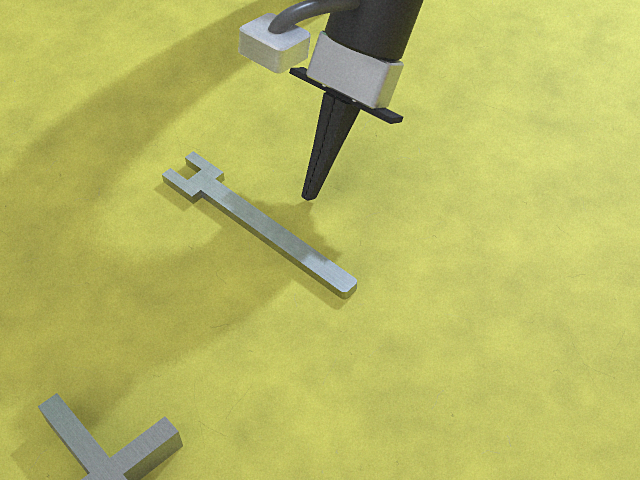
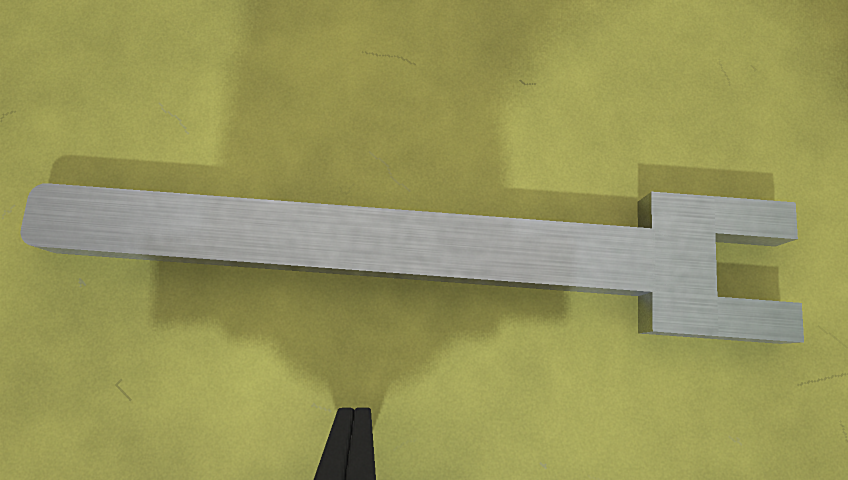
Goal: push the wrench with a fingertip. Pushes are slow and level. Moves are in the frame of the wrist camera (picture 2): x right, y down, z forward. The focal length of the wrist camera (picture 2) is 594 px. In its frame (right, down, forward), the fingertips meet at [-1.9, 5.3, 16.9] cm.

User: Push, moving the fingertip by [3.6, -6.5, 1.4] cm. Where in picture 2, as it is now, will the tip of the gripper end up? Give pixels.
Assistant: [477, 201]

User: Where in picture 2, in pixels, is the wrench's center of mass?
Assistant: [448, 248]

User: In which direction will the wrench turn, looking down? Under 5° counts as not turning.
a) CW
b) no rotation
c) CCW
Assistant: b
